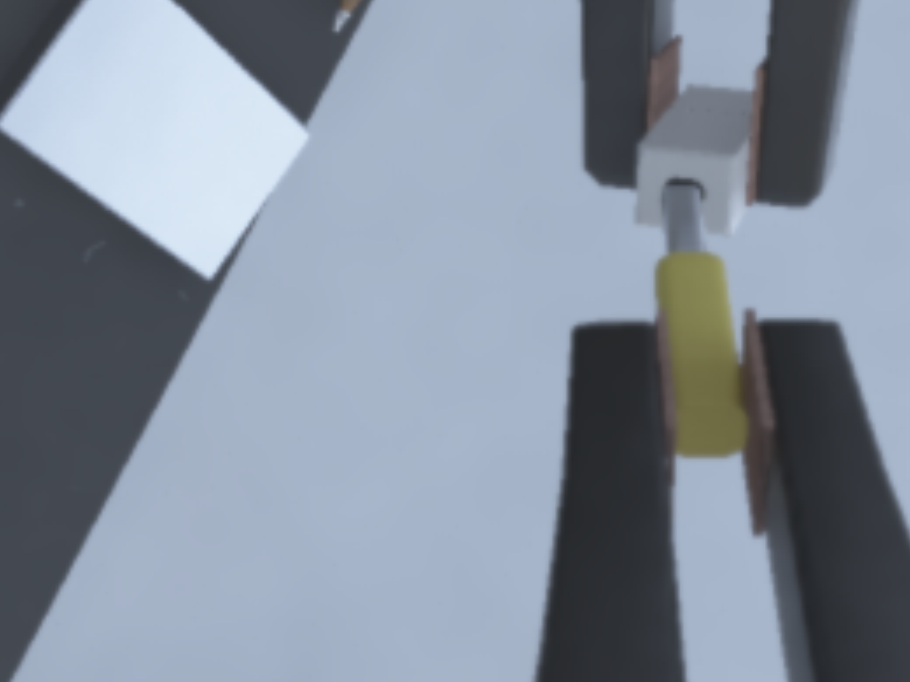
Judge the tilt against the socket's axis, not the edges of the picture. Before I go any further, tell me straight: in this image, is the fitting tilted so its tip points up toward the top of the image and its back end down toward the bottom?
Yes

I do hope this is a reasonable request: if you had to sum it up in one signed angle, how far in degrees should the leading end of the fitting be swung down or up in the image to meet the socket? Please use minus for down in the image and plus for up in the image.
-14.3°

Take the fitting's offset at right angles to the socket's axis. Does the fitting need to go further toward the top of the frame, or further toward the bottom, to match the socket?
Further toward the bottom

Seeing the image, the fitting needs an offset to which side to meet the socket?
The left

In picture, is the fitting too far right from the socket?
Yes

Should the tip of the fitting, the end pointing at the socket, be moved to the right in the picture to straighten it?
Yes
